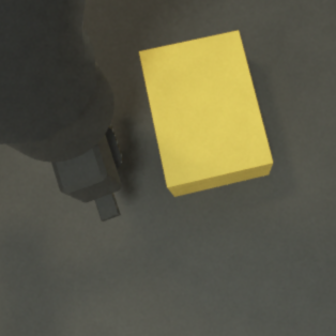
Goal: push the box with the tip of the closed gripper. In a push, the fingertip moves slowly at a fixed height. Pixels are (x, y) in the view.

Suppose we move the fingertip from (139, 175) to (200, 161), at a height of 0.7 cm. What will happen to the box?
It slides, and turns counterclockwise by about 25° (seen from above).
